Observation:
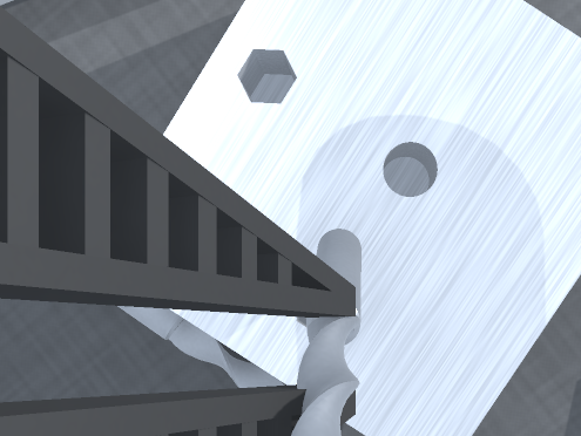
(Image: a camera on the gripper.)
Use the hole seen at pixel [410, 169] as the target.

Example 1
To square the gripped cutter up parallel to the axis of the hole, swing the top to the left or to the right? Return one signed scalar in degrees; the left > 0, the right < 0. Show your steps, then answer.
Bottom at (339, 248)
50 mm back along its center line: (327, 390)
If it were straight, that would be at (329, 232)
The difference has a component of 2.3 px to the left
At about 9.13 px/mm, that's 2.3 / 9.13 = 0.3 mm
Its top leans asin(0.3 / 50) = 0° that way
Answer: 0
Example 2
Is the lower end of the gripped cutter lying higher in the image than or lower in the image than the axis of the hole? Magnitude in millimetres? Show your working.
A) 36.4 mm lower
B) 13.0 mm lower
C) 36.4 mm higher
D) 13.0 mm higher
Bottom at (339, 248), hole at (410, 169)
Gap along the axis ≈ 2.4 mm
Pushed straight in, it lands at (339, 248)
Its miss has a component of 79.2 px toward the bottom of the picture
Scale that way ≈ 6.09 px/mm
Offset = 79.2 / 6.09 = 13.0 mm
Answer: B
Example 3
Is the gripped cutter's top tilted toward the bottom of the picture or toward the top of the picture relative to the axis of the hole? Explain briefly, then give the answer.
Bottom at (339, 248)
50 mm back along its center line: (327, 390)
If it were straight, that would be at (329, 232)
The difference has a component of 158.7 px toward the bottom of the picture
At about 9.12 px/mm, that's 158.7 / 9.12 = 17.4 mm
Its top leans asin(17.4 / 50) = 20° that way, so its bottom points toward the top of the picture
Answer: Down
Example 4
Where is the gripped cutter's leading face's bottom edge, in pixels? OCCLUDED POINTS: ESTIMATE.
(339, 265)
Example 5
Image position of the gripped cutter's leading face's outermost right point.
(357, 248)
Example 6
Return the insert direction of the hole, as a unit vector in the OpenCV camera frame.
[0.04, -0.08, 1.00]
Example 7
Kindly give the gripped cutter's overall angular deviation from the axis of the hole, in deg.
20
